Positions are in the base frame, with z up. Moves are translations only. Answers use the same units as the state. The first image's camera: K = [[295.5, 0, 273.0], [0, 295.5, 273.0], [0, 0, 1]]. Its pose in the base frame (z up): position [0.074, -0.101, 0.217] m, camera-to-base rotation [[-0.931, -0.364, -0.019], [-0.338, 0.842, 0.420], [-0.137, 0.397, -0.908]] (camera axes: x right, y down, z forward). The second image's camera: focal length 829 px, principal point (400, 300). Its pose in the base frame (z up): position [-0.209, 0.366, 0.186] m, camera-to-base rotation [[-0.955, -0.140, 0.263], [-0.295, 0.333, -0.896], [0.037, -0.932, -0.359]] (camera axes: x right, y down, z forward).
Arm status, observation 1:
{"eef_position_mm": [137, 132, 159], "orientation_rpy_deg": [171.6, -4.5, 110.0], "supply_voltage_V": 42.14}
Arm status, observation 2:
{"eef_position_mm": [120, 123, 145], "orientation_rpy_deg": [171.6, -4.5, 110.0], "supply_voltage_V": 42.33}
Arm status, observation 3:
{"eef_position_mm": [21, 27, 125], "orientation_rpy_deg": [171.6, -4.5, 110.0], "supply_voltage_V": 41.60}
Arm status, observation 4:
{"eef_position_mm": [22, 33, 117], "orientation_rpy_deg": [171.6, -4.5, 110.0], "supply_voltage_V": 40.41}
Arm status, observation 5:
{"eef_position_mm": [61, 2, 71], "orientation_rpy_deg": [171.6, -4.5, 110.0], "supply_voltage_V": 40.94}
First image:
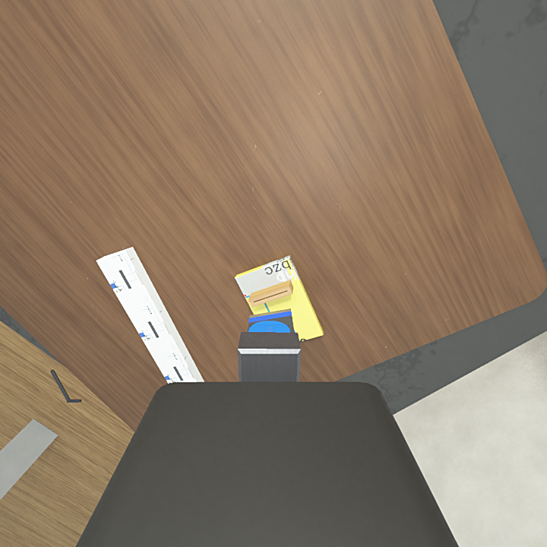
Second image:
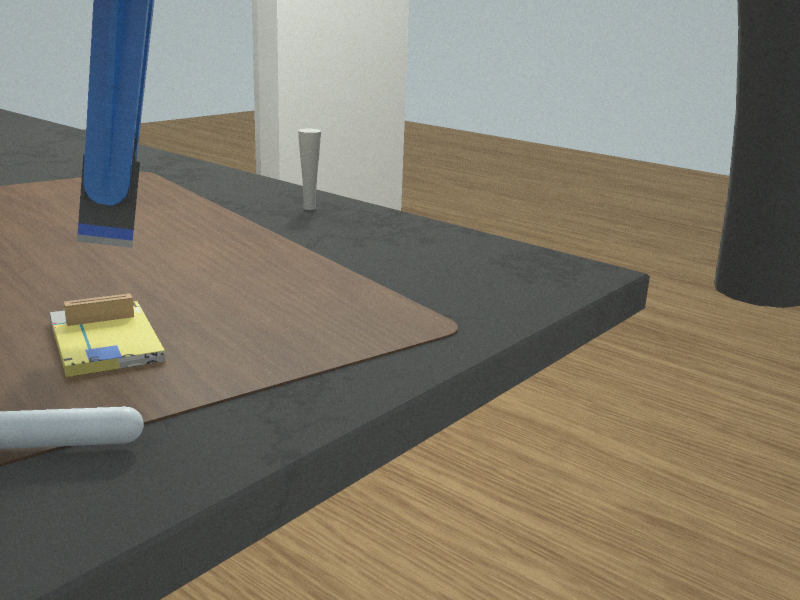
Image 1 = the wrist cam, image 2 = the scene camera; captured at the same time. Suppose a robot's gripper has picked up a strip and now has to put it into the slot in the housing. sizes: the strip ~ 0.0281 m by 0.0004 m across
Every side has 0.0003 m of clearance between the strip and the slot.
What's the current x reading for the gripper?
61
